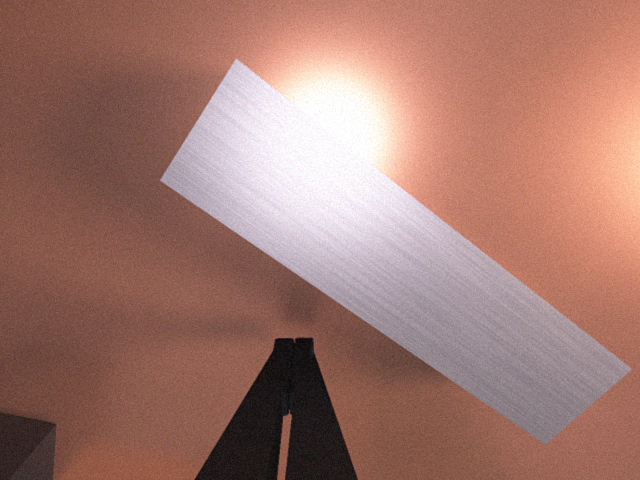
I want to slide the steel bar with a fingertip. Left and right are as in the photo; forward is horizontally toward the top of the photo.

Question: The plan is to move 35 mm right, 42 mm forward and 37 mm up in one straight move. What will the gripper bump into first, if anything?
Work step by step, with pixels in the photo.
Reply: Path of the gripper's tip: (294, 347) to (439, 279)
Height above the table: 11 mm to 49 mm
After 28 mm, a finger hits the steel bar at (365, 320).
Answer: The steel bar
